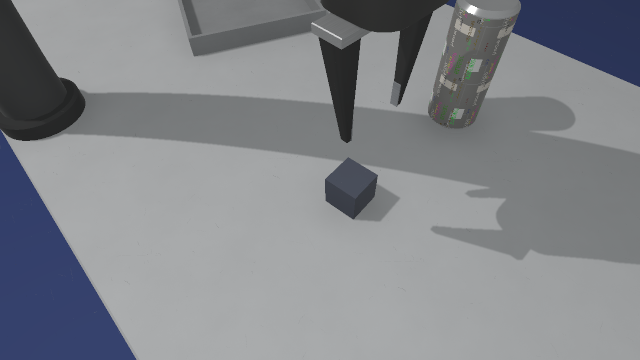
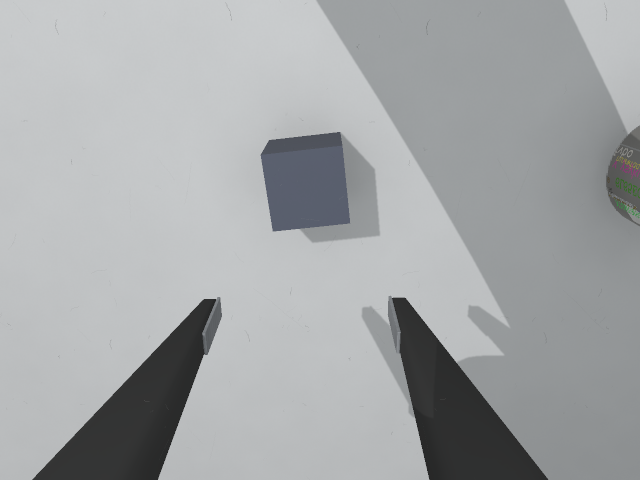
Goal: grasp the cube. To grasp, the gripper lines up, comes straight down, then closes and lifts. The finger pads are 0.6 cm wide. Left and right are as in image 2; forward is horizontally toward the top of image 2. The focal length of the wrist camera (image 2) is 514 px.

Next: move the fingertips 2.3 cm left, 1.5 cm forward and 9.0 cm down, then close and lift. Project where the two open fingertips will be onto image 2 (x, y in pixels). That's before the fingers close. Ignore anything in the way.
(204, 176) and (313, 175)

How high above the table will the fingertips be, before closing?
1.8 cm

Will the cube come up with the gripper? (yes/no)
no

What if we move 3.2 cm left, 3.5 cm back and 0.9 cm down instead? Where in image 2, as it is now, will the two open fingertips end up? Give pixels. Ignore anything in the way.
(136, 387) and (281, 386)

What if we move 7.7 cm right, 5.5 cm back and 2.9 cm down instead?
(450, 400) and (578, 399)

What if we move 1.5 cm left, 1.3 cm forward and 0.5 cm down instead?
(169, 257) and (336, 255)

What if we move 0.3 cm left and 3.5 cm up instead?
(178, 380) and (391, 379)
